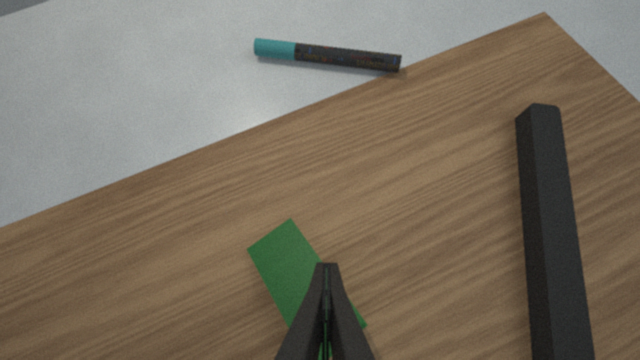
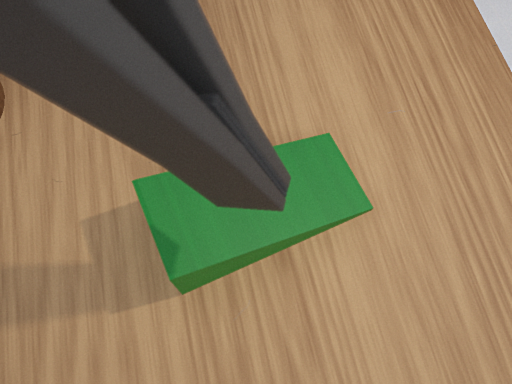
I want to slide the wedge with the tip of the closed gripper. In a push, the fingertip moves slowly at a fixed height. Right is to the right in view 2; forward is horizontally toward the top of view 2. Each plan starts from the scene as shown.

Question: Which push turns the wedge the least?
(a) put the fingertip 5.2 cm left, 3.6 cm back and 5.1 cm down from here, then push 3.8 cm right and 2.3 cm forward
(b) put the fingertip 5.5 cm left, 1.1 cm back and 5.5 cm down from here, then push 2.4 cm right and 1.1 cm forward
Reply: (b)

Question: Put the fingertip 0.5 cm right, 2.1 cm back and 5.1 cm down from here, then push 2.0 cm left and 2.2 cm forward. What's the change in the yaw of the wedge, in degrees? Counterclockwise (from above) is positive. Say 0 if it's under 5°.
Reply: -30

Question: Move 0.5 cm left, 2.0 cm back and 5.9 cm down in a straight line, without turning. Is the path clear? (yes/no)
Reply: no

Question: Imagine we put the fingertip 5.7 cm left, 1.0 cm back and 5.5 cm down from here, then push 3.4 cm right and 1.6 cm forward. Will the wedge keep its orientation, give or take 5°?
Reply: Yes

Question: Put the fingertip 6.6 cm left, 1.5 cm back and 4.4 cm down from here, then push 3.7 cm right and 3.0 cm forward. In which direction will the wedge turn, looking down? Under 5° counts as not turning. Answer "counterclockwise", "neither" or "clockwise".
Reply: clockwise

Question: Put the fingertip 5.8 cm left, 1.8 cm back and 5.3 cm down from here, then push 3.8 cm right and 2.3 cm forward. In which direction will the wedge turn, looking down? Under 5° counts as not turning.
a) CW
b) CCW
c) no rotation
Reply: c
